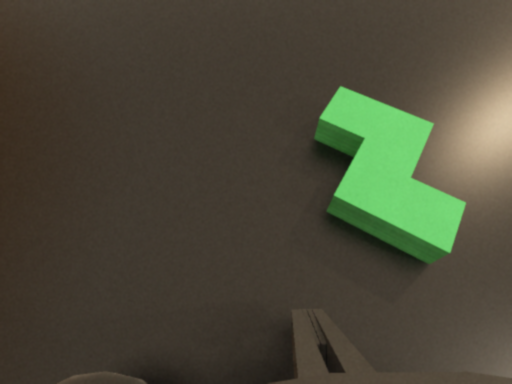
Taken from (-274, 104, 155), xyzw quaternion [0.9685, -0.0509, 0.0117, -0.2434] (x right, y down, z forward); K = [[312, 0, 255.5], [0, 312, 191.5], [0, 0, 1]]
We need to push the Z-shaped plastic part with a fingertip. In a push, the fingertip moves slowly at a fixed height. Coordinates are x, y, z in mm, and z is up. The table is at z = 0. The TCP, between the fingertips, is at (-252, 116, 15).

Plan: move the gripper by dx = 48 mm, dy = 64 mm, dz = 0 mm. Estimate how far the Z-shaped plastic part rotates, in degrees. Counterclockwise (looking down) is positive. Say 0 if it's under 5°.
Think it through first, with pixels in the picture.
The push goes from (306, 321) to (375, 179).
In the picture, it goes mostly up.
The center of mass is at (380, 166). Projected to the push's height, it's at (384, 161).
The push's line passes through the center of mass.
Pushing up, through the center of mass, slides it with almost no turn.
Answer: 0

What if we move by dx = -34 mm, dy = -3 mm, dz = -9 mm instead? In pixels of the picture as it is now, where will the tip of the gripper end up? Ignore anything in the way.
(227, 338)

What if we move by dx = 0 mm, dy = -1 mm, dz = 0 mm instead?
(306, 325)
